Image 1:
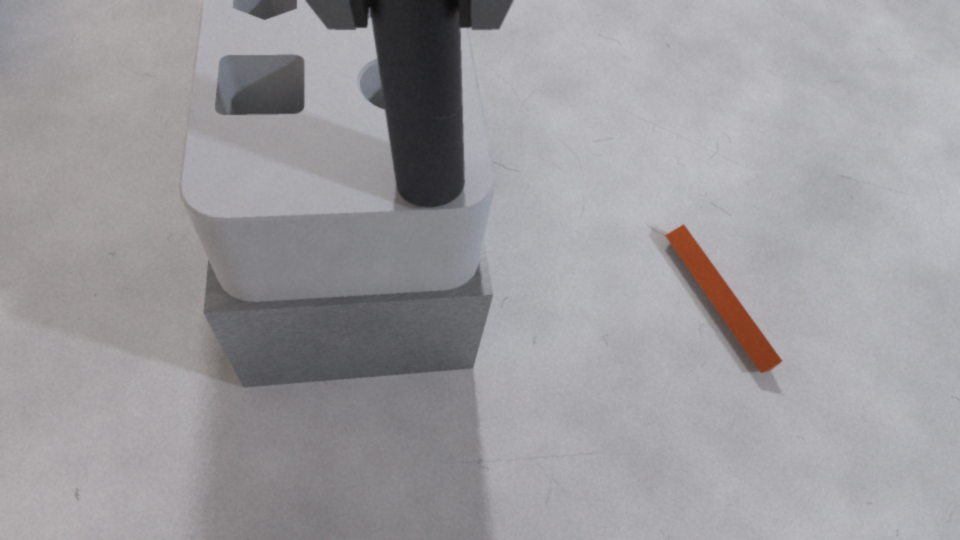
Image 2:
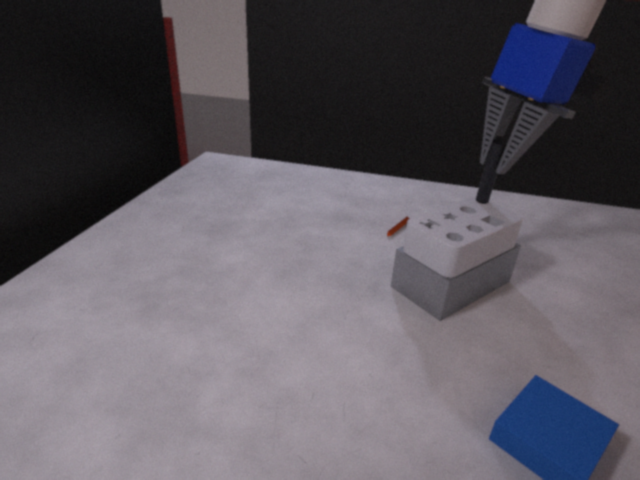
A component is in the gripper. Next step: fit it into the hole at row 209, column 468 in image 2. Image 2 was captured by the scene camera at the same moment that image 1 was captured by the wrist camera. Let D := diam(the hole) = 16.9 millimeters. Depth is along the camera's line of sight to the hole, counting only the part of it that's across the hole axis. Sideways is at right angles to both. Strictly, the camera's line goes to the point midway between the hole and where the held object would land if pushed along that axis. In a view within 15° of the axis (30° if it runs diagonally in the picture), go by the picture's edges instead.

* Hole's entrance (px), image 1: [397, 82]
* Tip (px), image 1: [430, 181]
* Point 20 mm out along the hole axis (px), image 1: [397, 7]
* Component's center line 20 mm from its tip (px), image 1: [423, 104]
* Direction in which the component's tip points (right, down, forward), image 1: [0.00, 0.59, 0.81]
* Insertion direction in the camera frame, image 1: [-0.11, 0.52, 0.85]
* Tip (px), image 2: [482, 200]
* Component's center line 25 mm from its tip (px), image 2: [487, 180]
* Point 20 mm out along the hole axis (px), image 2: [472, 192]
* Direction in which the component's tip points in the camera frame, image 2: [-0.02, 0.78, 0.62]
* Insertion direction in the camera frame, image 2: [-0.04, 0.86, 0.50]
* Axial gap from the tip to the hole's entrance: 1.2 mm
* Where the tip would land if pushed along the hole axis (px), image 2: [481, 201]
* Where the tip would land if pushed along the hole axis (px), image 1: [430, 185]
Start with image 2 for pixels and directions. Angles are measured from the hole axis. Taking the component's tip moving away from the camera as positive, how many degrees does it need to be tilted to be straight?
-8°
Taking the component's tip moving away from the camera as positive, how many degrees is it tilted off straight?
8°
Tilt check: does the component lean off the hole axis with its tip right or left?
Left
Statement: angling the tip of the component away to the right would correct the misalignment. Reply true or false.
true
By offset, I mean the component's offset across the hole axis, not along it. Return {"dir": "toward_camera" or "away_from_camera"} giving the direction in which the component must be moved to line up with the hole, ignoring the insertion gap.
{"dir": "toward_camera"}
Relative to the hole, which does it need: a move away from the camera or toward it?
toward
